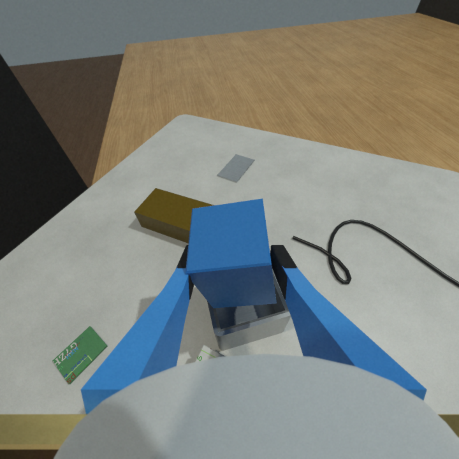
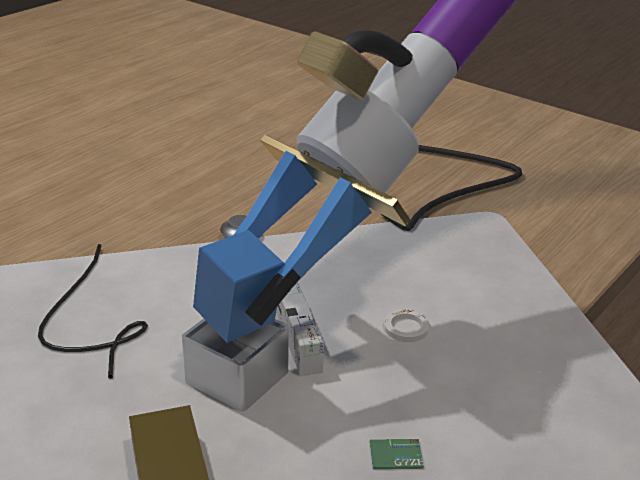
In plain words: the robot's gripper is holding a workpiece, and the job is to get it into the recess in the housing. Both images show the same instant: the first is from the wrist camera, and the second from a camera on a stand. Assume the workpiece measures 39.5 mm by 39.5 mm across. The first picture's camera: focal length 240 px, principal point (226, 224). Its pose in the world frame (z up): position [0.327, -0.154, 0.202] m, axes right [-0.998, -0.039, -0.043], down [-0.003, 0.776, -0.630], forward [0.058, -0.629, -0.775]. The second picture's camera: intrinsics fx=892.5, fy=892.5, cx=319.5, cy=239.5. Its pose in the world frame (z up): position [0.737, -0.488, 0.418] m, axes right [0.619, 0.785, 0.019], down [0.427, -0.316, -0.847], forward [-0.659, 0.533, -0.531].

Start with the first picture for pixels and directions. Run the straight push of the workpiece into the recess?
Not yet. Swing the workpiece's back end 9 deg to the right and 3 deg away from the viewer, pivoting on its bottom. Twist it 15 deg anticlockwise, as seen from its back end. Then guide it straight in.
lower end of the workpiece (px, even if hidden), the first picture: (243, 276)
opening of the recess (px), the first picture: (243, 287)
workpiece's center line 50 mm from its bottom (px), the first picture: (227, 235)
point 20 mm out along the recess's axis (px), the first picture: (243, 274)
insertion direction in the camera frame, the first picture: [0.04, 0.63, 0.78]
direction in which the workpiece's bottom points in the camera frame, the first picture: [0.21, 0.58, 0.79]
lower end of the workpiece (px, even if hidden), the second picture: (233, 315)
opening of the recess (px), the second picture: (235, 331)
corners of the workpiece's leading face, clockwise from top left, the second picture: (194, 308), (239, 289), (272, 322), (227, 342)
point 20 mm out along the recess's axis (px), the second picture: (234, 307)
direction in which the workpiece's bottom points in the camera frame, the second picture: [-0.16, 0.78, 0.60]
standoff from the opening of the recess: 14.3 mm
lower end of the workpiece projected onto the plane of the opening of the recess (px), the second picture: (234, 332)
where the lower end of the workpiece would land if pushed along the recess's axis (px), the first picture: (242, 286)
